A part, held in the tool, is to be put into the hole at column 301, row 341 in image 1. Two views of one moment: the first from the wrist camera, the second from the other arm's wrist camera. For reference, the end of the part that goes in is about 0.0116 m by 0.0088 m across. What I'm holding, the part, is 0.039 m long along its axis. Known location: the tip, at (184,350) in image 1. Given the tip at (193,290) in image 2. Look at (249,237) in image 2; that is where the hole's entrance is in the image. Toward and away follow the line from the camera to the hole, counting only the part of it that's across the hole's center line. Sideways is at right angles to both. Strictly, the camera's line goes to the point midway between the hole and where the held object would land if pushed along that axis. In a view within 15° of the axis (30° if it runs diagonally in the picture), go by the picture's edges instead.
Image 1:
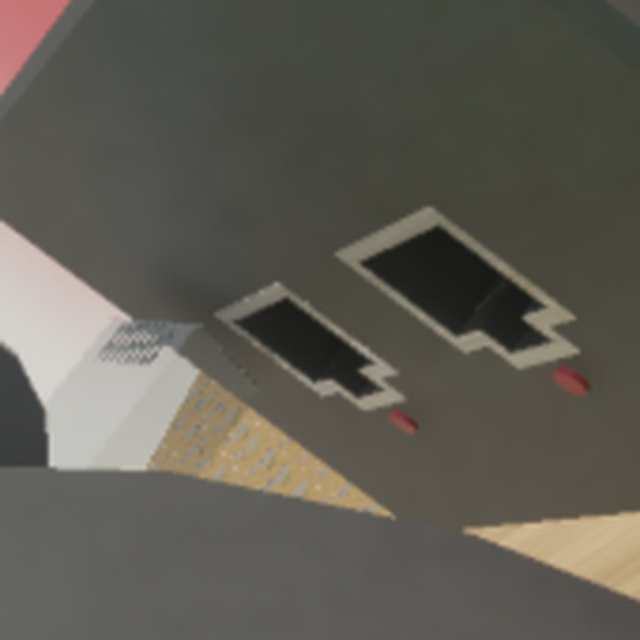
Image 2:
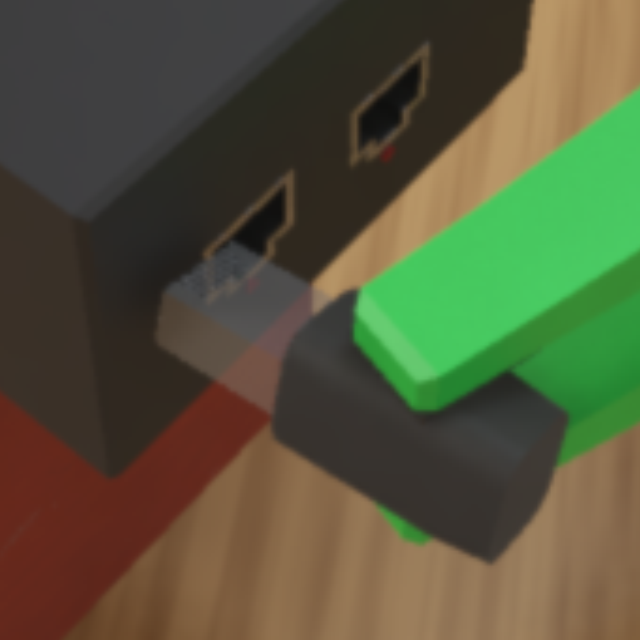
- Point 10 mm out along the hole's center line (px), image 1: (216,465)
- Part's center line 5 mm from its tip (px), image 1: (142,404)
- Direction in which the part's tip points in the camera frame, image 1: [0.61, -0.75, 0.24]
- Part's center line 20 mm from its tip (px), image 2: (356,386)
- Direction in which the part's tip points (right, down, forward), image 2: [-0.80, -0.37, 0.48]
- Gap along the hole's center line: 2.2 mm
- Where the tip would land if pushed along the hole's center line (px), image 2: (177,279)
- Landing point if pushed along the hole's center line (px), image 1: (202,325)
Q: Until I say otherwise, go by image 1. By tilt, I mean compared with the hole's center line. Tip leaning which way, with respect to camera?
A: Away from the camera.
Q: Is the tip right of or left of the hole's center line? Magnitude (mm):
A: 6.1 mm left
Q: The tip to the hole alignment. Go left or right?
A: Right
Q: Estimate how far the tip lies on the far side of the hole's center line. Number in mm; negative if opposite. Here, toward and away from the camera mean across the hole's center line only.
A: +10.4
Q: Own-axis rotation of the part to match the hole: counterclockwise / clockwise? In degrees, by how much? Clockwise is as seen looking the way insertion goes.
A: 19° counterclockwise
